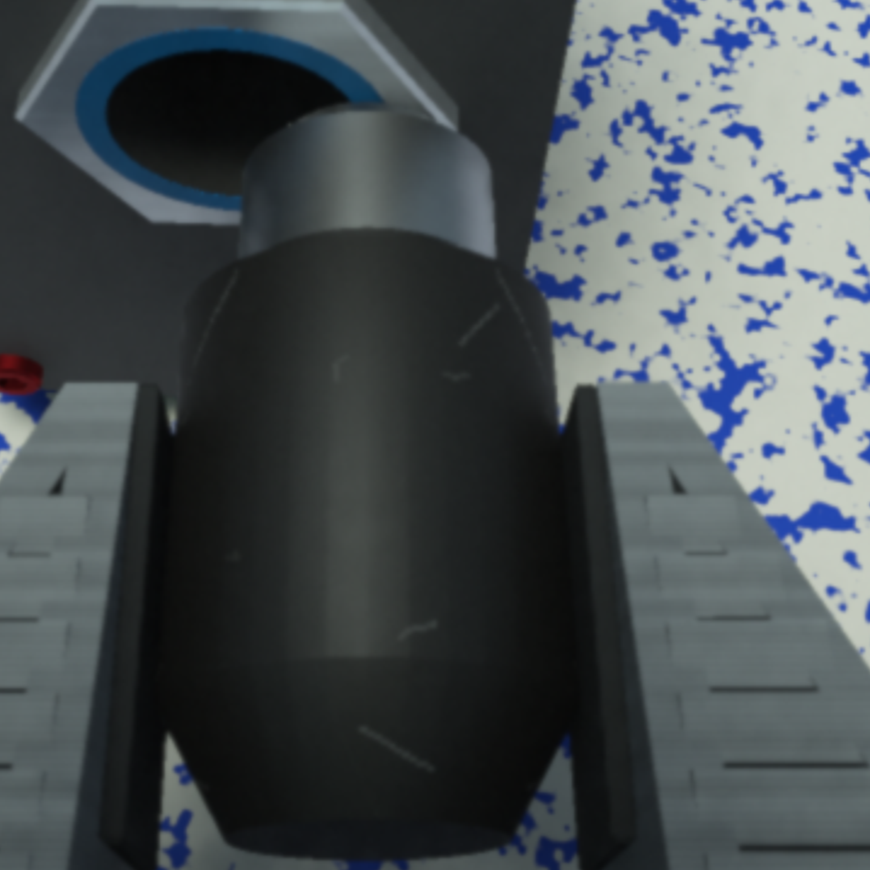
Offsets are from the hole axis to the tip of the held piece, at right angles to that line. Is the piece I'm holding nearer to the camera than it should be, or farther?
It's farther than it should be.

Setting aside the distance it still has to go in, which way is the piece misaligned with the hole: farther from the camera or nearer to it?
Farther

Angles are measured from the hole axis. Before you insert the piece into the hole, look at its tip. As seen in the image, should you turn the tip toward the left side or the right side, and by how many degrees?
The right side, 2 degrees

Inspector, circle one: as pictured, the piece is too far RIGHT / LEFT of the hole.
Right

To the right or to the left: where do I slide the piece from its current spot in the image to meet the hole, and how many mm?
To the left, 9.4 mm

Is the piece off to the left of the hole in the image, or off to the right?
It's off to the right.
